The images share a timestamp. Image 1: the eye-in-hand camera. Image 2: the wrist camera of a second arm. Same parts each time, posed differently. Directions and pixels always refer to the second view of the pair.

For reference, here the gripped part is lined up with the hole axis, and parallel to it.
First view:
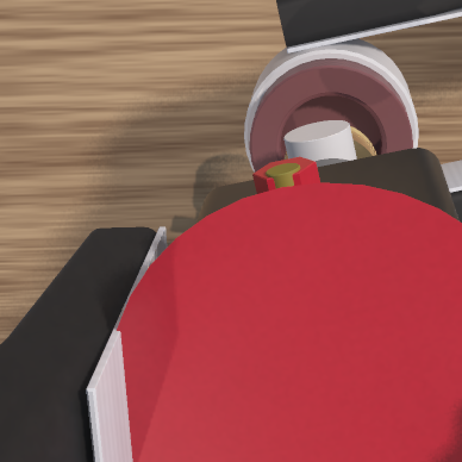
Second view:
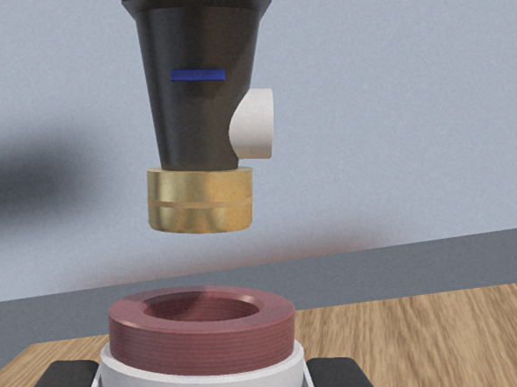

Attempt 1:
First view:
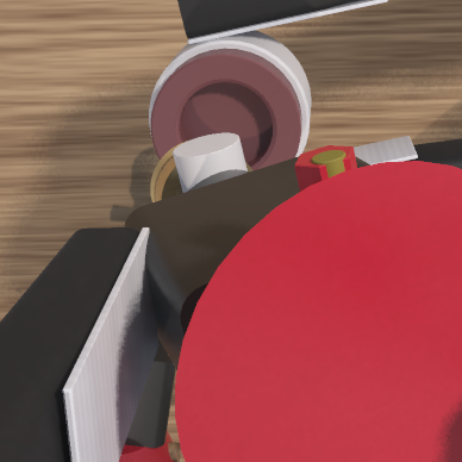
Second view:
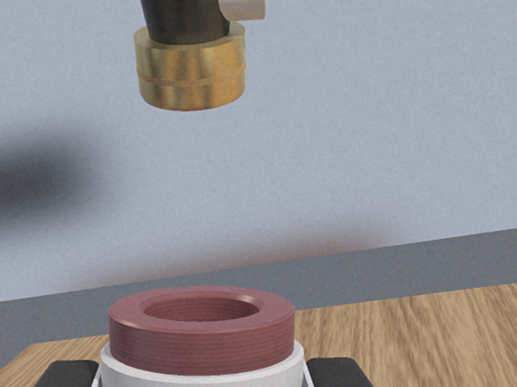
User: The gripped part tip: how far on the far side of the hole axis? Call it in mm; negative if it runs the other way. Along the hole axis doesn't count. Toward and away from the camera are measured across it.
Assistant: 1.8
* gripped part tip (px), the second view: (193, 91)
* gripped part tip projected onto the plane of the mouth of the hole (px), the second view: (196, 302)
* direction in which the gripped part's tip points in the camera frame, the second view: [0.06, 0.80, 0.59]

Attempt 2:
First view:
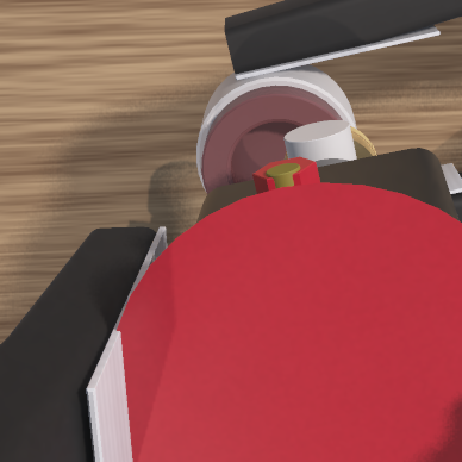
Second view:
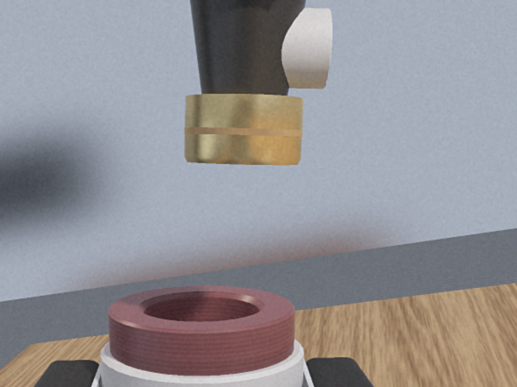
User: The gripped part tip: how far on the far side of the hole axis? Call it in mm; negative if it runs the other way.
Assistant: -10.2
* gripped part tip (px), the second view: (242, 163)
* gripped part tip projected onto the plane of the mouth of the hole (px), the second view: (242, 322)
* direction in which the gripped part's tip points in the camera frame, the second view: [-0.02, 0.98, 0.22]

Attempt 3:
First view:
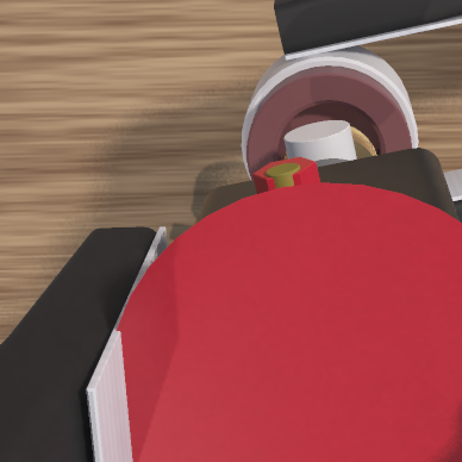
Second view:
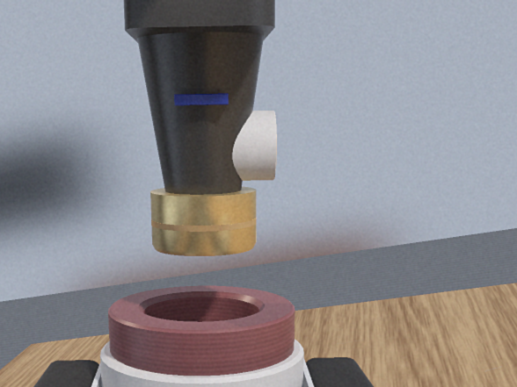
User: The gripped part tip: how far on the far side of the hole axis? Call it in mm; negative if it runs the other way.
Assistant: -0.5
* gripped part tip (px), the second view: (204, 247)
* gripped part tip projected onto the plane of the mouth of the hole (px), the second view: (204, 306)
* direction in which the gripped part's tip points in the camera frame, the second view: [0.02, 0.97, 0.26]

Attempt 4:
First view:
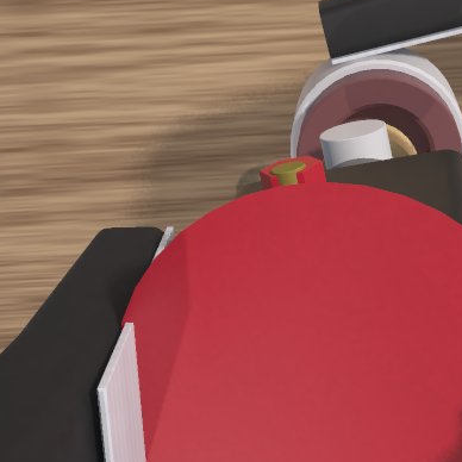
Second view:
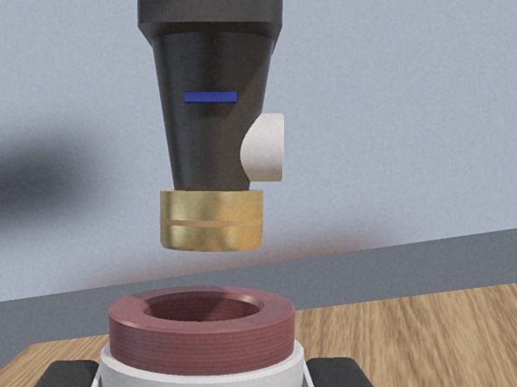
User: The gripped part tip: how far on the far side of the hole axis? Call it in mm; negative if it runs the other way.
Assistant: 1.2
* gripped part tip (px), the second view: (211, 246)
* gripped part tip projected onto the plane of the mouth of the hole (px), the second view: (211, 303)
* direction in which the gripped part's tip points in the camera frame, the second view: [0.00, 0.98, 0.19]

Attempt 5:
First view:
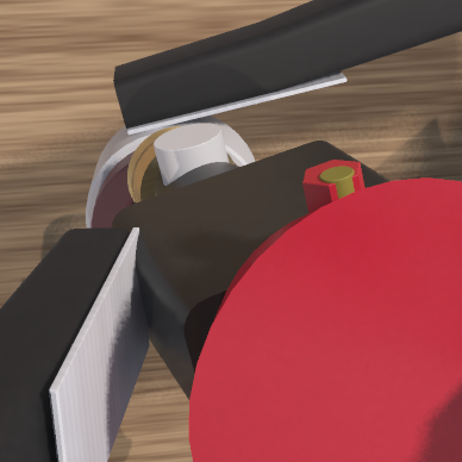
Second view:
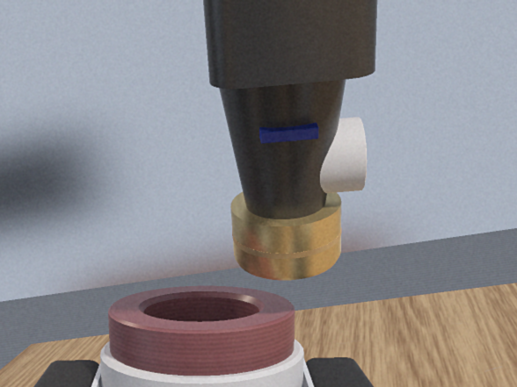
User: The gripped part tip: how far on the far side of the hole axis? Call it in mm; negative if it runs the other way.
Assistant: -2.4
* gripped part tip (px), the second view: (287, 255)
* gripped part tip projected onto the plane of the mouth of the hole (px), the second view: (286, 309)
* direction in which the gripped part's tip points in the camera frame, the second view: [0.08, 0.85, 0.53]
